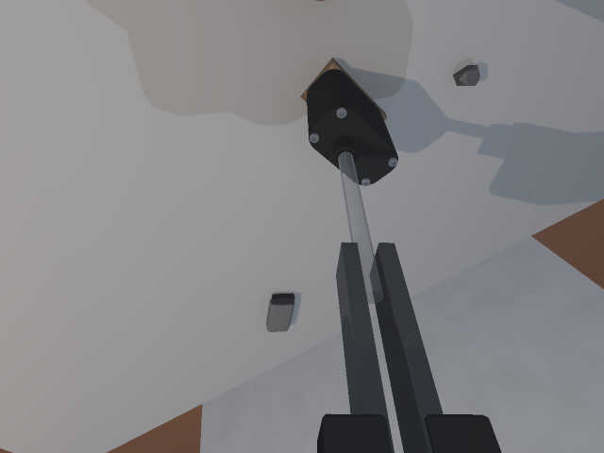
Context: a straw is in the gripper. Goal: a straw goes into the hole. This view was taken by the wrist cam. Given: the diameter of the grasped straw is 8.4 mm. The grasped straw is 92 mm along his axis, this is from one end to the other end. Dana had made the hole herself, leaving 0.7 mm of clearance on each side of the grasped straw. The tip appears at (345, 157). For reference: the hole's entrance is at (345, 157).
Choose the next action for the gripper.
It's lined up and straight, so push it straight in.
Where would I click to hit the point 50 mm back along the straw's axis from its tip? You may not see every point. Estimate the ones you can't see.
(357, 219)
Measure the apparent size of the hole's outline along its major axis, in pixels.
18 px
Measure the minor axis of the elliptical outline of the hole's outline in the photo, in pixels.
14 px
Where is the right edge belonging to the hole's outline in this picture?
(354, 155)
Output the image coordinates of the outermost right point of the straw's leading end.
(352, 156)
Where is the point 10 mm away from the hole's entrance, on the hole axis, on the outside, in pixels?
(347, 168)
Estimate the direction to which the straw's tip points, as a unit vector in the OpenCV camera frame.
[0.00, -0.69, 0.72]
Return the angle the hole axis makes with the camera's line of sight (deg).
35 degrees
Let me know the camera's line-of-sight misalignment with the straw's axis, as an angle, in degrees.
35 degrees
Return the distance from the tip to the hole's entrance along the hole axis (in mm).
0.1 mm
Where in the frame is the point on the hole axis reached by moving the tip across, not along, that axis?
(345, 157)
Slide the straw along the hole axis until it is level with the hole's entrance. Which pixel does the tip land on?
(345, 157)
